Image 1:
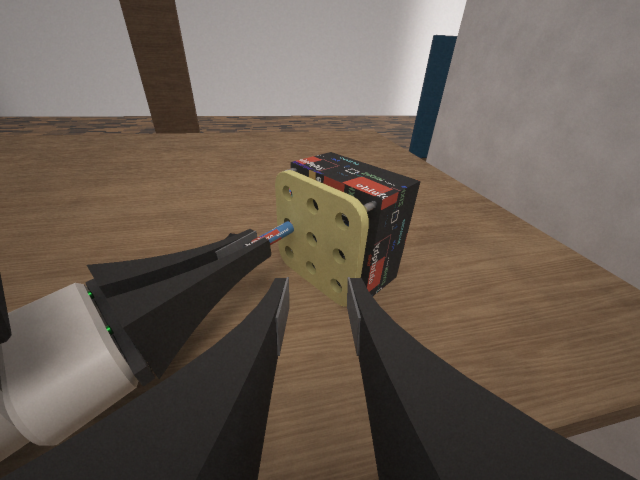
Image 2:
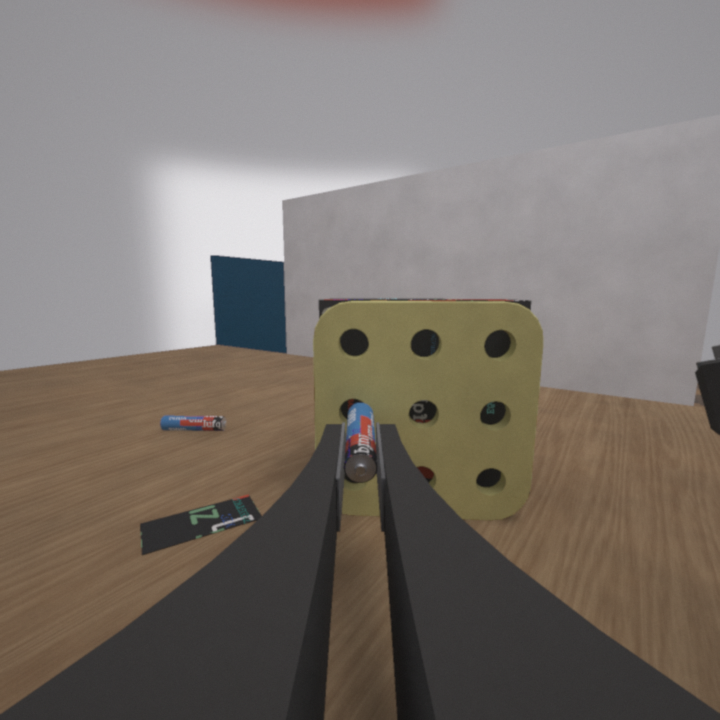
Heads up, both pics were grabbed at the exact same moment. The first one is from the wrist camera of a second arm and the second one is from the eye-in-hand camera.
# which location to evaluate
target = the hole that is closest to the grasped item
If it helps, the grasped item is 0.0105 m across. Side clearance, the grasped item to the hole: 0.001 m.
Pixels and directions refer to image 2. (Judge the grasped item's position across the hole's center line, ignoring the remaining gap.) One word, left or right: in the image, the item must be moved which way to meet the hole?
left

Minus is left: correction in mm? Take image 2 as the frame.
-3.0 mm

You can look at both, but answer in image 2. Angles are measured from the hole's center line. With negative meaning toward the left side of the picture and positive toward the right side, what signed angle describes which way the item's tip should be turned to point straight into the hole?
+4°

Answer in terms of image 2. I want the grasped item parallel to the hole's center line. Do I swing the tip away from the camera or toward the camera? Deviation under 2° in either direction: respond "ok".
Away

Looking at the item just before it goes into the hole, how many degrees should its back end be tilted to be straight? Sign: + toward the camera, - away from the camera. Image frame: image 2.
+3°
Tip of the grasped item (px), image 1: (290,226)
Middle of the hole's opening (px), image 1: (288,224)
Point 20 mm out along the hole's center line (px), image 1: (269,233)
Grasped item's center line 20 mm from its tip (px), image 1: (271,237)
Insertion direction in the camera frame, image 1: [0.72, -0.36, 0.60]
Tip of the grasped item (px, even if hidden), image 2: (360,414)
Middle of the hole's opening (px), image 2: (353,412)
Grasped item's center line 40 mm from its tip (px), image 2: (360,461)
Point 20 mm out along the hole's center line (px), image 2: (349,429)
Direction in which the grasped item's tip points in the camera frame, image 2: [0.00, -0.25, 0.97]
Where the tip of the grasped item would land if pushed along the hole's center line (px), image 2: (360,413)
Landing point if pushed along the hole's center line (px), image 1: (290,226)
